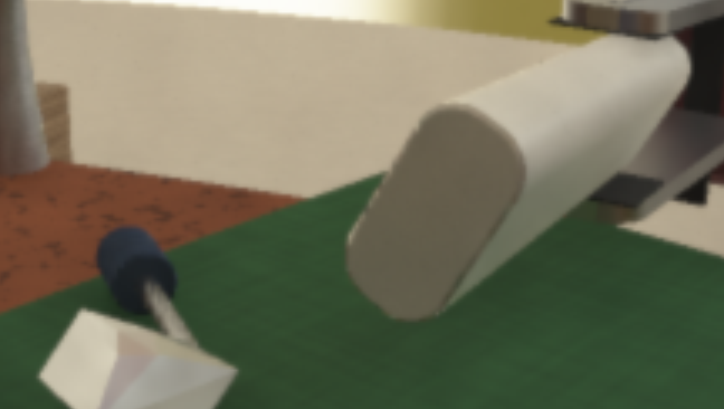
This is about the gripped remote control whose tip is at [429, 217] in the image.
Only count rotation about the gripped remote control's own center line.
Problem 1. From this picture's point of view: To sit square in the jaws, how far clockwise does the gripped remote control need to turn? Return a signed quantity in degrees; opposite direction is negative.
-27
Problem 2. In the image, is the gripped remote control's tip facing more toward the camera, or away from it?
Toward
